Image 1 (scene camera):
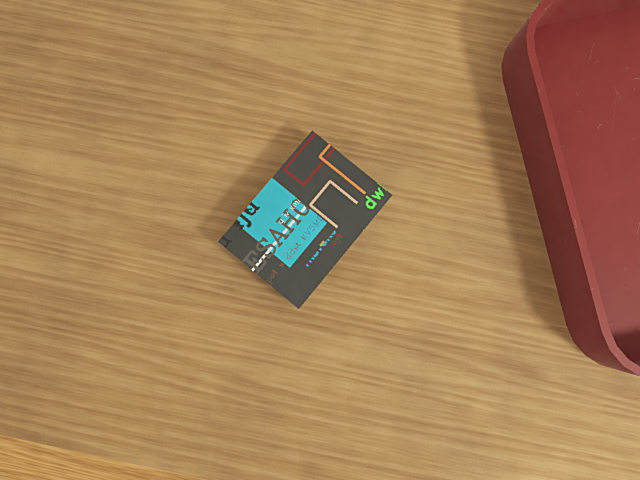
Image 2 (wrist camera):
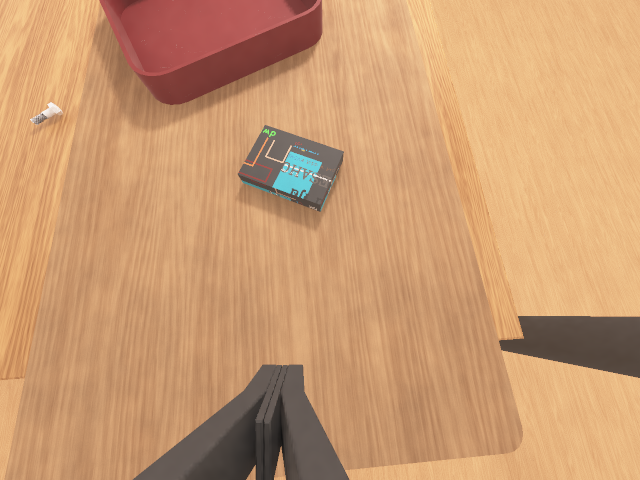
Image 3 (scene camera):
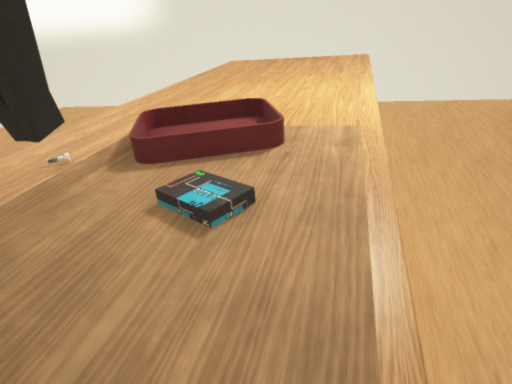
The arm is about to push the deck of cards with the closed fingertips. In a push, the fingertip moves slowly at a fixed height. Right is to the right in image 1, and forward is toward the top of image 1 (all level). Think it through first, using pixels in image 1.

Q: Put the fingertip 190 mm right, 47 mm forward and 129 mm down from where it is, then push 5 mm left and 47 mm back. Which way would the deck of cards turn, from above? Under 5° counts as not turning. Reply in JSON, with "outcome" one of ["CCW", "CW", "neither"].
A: Center of mass: [306, 220]
Path: [317, 95] to [309, 164]
Looking along the push, its line passes 2 mm right of the center of mass.
That leaves almost no lever to turn it.
Answer: {"outcome": "neither"}
